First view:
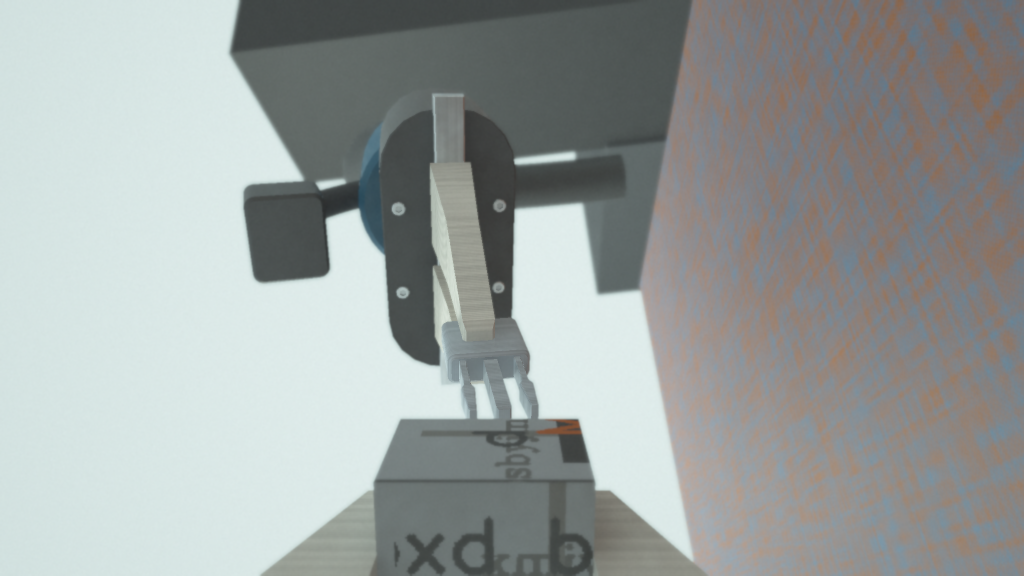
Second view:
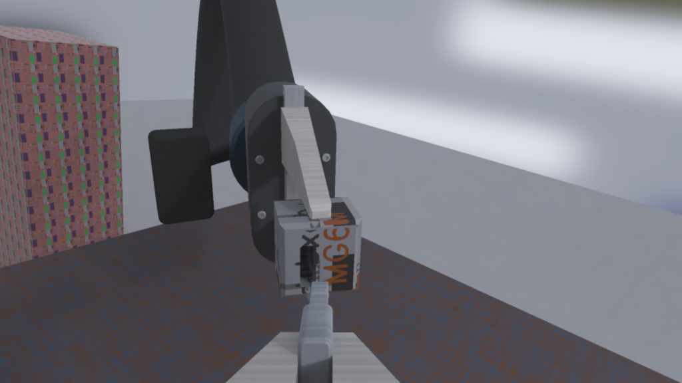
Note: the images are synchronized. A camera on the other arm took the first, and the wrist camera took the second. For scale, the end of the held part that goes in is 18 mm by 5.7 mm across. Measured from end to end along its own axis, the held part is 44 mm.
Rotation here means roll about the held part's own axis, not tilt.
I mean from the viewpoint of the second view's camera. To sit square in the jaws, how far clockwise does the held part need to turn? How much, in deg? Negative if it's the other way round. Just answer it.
0
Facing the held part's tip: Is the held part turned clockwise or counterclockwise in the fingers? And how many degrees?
0°
